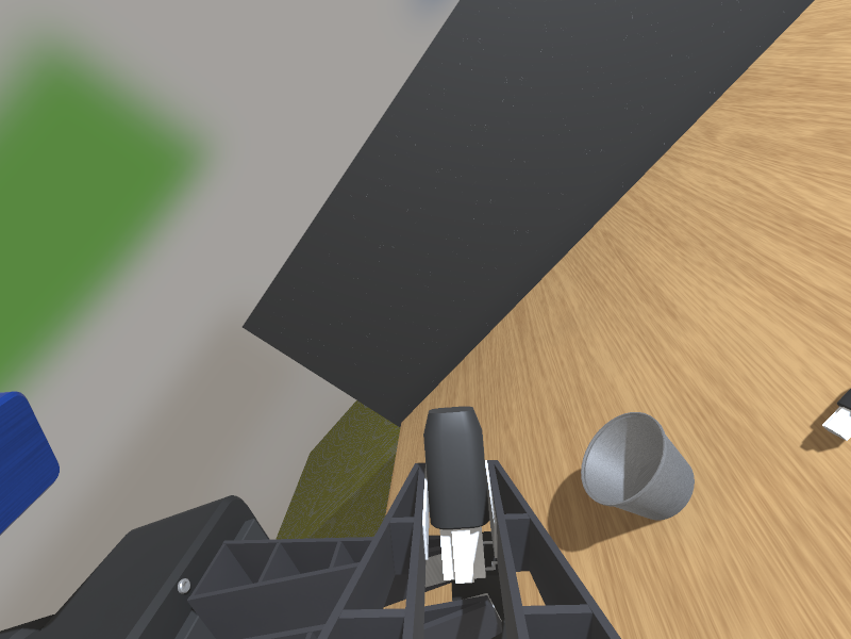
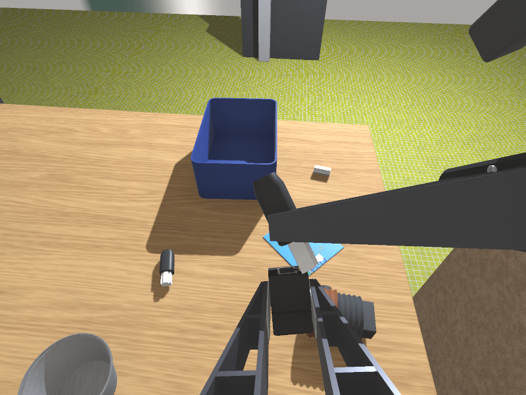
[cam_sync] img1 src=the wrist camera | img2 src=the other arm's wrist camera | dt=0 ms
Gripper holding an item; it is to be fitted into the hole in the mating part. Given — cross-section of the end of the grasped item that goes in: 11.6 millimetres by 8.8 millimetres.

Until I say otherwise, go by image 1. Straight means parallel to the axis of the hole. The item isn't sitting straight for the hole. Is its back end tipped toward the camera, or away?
Away
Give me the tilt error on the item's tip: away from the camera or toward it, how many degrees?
Toward the camera, 20.5°
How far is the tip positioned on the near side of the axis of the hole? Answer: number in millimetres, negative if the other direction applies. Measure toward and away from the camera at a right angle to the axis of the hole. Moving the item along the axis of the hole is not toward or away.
9.3
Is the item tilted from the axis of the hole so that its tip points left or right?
right
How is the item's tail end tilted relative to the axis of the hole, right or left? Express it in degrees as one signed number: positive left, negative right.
2.4
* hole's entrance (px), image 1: (481, 552)
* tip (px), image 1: (464, 573)
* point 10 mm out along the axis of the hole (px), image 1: (480, 525)
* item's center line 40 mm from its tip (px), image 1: (452, 431)
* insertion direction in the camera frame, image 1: [0.06, 0.95, 0.31]
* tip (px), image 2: (307, 268)
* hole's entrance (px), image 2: (286, 270)
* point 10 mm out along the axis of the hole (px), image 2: (285, 249)
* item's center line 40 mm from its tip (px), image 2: (269, 189)
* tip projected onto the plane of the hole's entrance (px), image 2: (307, 271)
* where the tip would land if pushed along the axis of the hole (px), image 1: (464, 577)
